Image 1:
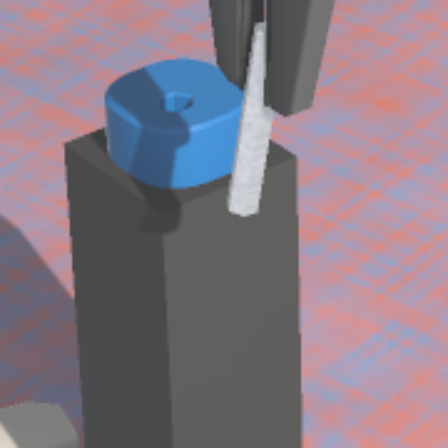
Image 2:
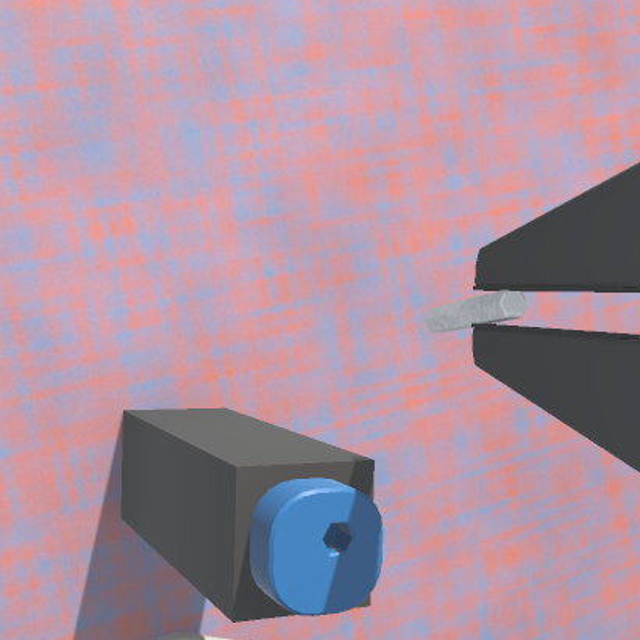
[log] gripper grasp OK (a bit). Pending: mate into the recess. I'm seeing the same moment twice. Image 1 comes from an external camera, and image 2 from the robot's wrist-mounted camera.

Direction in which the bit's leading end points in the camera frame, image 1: [-0.14, 0.86, 0.50]
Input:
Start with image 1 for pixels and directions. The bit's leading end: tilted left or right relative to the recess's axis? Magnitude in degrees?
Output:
Left, 9°
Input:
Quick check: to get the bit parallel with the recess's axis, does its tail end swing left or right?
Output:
Left
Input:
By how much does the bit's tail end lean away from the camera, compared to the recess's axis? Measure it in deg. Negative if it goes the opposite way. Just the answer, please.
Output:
-1
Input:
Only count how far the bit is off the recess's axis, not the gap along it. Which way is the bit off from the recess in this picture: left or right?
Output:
right
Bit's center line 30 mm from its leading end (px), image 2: [508, 304]
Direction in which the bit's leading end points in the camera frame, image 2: [-0.34, 0.07, 0.94]
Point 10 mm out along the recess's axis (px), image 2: [362, 551]
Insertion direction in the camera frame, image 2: [-0.45, -0.04, 0.89]
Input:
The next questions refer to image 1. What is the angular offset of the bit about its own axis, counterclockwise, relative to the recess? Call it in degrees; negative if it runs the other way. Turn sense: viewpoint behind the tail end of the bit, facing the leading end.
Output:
-1
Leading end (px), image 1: [242, 208]
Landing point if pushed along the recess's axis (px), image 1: [242, 235]
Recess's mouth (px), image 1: [175, 101]
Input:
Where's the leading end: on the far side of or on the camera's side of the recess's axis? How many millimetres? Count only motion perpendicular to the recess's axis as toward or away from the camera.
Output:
Camera's side, 41.8 mm
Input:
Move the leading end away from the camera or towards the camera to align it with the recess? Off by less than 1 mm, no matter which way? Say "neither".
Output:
Away
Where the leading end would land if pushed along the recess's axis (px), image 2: [423, 319]
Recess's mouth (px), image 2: [338, 538]
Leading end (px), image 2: [436, 320]
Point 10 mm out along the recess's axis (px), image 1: [173, 49]
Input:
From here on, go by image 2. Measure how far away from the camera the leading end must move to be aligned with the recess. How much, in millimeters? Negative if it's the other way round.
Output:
-4.6
